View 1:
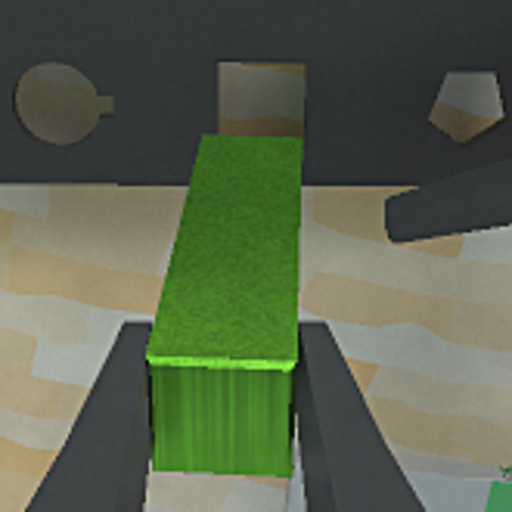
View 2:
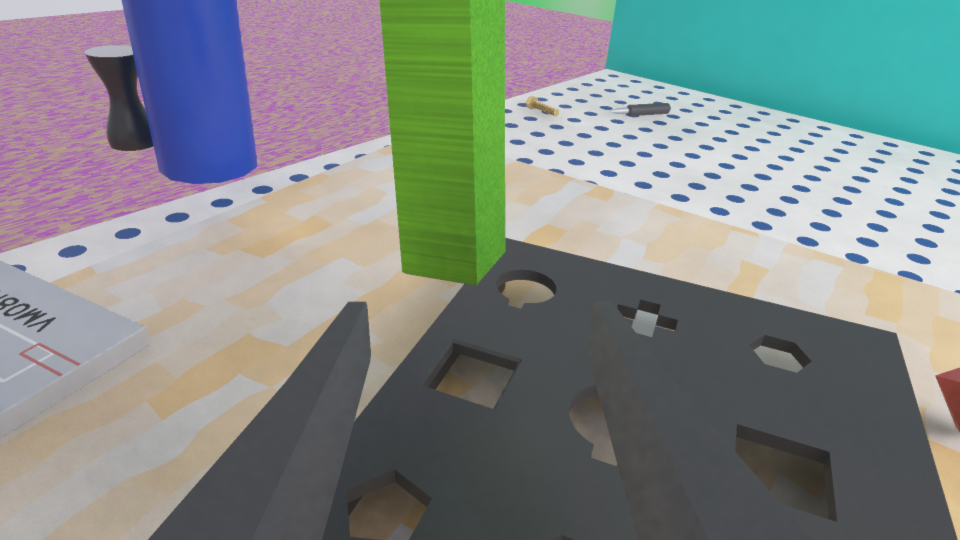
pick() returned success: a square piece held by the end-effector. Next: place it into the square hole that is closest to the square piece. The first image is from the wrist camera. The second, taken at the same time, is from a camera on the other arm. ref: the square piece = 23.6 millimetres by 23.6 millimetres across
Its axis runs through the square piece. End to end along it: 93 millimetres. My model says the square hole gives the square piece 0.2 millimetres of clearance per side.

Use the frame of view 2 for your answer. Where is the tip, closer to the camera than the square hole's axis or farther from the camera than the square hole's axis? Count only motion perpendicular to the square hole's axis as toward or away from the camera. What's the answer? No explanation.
farther
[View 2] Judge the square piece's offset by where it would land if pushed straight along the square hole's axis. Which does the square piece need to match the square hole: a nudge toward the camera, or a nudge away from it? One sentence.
It needs a nudge toward the camera.
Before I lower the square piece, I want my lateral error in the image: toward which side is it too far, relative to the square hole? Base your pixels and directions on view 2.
The left.
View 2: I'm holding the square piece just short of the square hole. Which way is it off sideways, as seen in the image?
Left.
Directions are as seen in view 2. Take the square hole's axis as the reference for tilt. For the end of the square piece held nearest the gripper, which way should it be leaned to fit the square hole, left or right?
right
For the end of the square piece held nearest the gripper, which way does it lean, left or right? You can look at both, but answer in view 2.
left
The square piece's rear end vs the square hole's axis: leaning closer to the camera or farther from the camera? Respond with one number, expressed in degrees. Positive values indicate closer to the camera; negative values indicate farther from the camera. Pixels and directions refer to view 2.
-6
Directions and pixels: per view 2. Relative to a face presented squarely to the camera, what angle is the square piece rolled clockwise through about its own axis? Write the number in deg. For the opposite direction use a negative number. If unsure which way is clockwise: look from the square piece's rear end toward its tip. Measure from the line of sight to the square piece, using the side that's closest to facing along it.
+25
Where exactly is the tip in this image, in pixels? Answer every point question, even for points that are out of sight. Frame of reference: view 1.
(252, 180)
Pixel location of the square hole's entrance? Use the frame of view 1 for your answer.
(262, 107)
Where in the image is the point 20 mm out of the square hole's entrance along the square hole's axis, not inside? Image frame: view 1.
(263, 126)
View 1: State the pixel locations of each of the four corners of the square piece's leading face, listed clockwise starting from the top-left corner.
(206, 137), (298, 139), (295, 221), (208, 218)
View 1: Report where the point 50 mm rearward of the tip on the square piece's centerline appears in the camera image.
(238, 285)
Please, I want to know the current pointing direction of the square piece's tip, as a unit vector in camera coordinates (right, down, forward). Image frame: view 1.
[0.08, -0.50, 0.86]
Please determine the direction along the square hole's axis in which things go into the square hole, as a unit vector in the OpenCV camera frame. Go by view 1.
[0.01, -0.40, 0.92]
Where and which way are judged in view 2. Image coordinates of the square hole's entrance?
(471, 371)
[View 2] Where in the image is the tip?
(455, 264)
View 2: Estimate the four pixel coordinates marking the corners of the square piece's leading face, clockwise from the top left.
(406, 274), (438, 245), (501, 255), (475, 285)
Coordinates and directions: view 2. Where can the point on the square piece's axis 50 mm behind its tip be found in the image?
(448, 95)
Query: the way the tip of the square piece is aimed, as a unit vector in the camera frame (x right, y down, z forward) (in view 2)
[0.02, 0.90, 0.44]
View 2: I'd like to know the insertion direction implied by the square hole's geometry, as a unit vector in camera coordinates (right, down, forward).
[-0.06, 0.85, 0.53]
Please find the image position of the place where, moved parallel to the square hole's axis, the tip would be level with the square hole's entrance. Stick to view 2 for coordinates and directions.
(451, 358)
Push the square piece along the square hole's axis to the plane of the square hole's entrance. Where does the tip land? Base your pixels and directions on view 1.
(250, 138)
